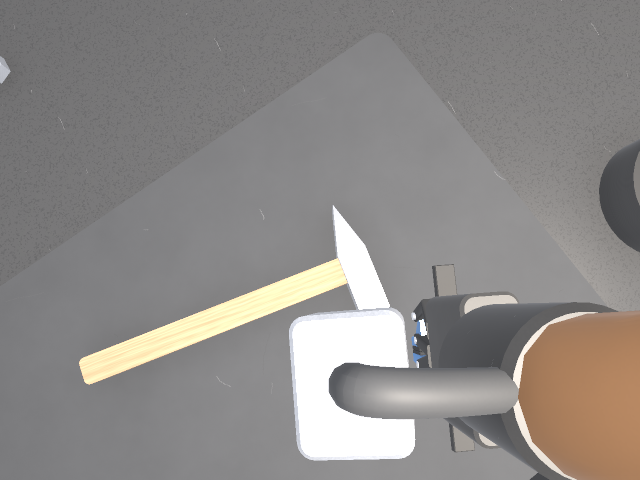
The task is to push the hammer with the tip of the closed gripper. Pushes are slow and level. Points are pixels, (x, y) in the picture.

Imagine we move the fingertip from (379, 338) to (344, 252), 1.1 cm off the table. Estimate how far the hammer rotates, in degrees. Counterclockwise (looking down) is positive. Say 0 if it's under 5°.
27
